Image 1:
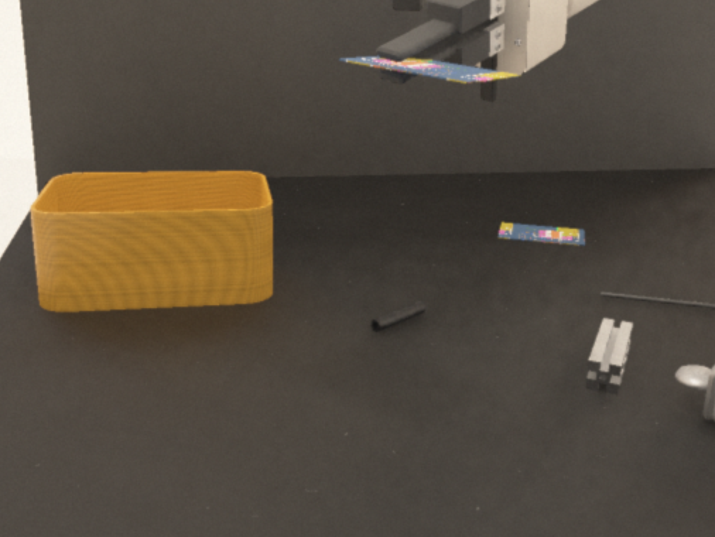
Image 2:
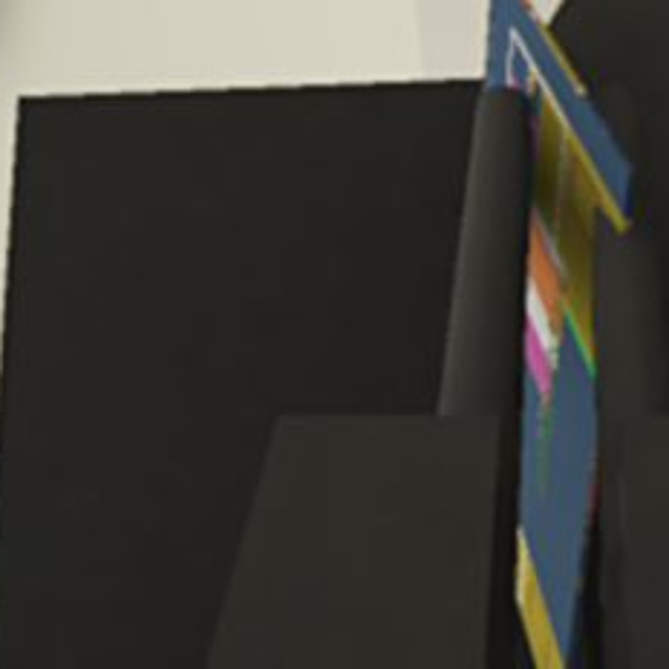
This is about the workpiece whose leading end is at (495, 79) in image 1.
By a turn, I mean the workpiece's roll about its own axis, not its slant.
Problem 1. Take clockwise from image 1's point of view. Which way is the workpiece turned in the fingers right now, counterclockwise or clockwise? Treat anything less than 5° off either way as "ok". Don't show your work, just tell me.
clockwise
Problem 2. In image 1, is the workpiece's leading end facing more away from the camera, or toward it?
toward
